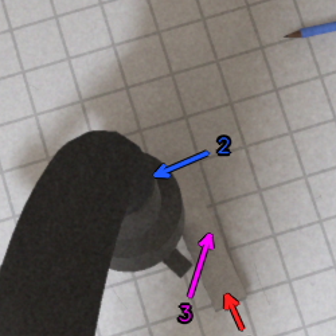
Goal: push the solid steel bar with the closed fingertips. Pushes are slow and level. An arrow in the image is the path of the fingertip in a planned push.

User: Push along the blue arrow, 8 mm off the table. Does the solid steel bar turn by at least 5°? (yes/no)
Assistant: yes
